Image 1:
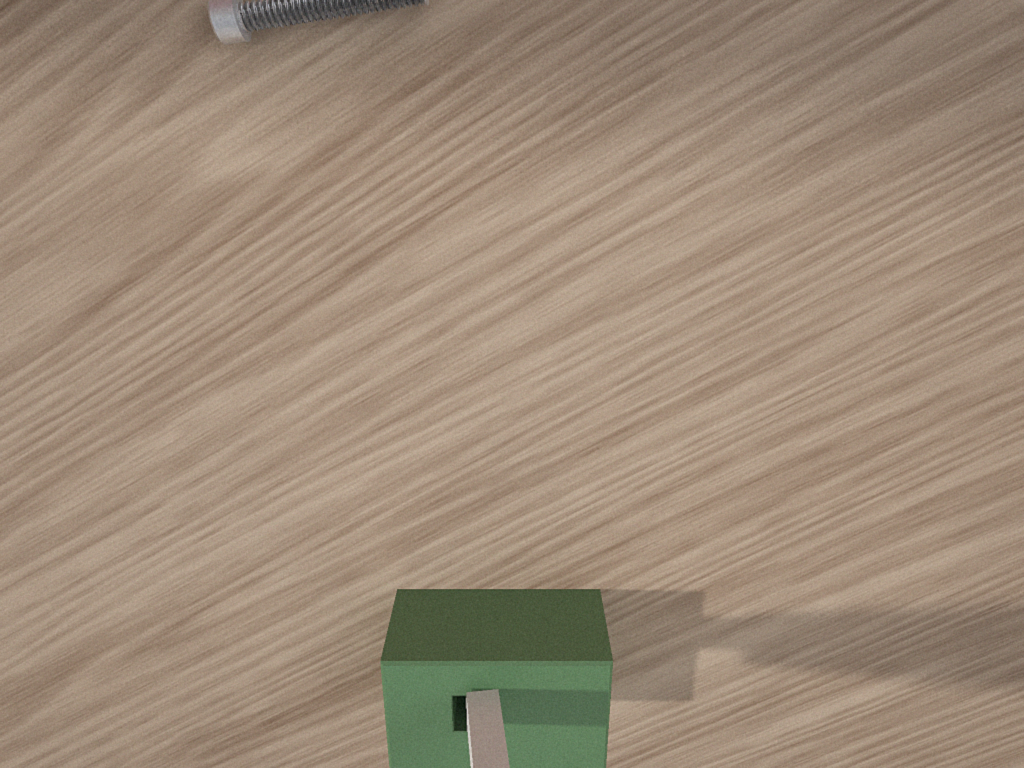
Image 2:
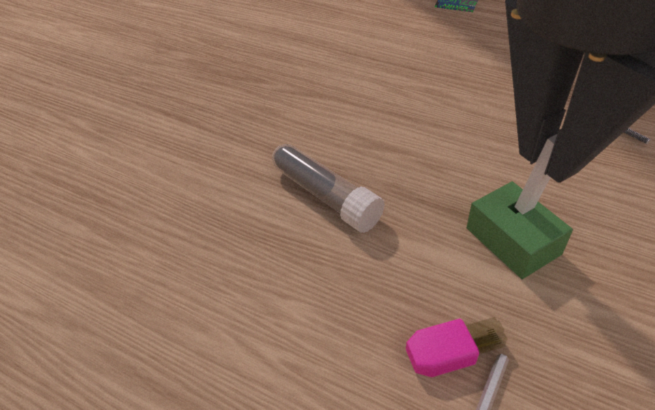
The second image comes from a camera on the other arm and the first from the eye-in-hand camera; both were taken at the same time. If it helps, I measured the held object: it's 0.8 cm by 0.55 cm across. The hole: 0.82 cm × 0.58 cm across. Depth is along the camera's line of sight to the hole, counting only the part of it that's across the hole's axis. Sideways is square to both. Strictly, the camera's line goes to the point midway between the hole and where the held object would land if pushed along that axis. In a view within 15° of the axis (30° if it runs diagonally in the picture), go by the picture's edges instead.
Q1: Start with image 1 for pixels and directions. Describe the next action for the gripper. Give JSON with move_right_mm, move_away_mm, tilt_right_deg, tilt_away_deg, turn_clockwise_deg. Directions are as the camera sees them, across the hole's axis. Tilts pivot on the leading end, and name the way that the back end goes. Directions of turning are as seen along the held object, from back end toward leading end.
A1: {"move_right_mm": -2.2, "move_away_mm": 2.1, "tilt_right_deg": -7, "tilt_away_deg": 0, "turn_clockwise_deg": 0}
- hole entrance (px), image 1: [469, 714]
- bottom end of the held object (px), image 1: [482, 708]
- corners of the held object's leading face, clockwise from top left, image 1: [466, 692], [498, 689], [498, 723], [467, 727]
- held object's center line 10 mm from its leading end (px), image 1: [488, 756]
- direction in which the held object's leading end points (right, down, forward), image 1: [-0.13, -0.37, 0.92]
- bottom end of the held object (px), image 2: [524, 207]
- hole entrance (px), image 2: [517, 206]
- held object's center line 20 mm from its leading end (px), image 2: [537, 181]
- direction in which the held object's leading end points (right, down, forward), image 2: [-0.02, 0.60, 0.80]
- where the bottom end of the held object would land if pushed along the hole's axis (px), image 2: [524, 208]
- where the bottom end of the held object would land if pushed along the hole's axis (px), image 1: [482, 705]

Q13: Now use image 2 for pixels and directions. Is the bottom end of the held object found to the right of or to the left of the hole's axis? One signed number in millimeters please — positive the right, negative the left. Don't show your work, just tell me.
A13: +3.1

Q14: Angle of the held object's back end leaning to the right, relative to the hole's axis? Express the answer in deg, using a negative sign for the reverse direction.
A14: +6
